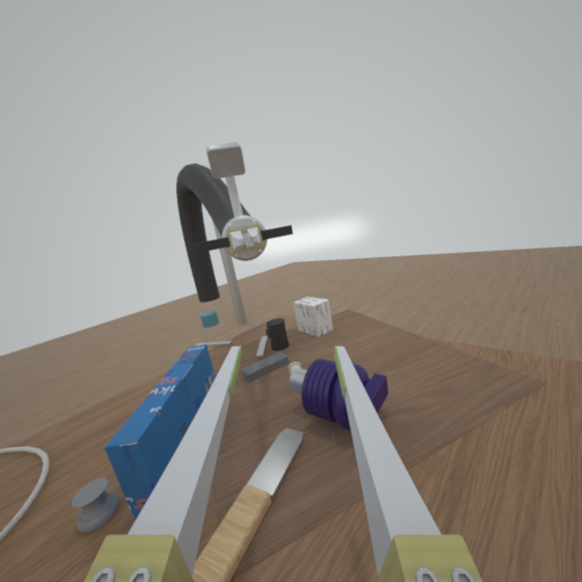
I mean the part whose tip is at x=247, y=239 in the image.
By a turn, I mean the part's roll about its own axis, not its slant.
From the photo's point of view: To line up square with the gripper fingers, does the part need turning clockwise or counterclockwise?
Clockwise
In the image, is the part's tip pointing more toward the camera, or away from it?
Toward
